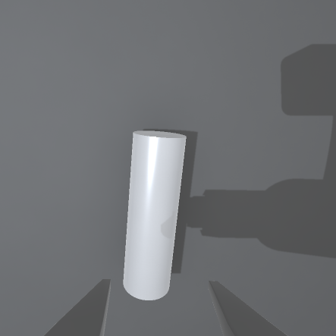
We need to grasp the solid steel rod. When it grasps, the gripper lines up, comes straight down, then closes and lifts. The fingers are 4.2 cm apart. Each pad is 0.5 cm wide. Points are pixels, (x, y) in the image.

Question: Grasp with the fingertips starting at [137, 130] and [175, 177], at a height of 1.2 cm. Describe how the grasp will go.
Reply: A finger hits the solid steel rod on the way in.
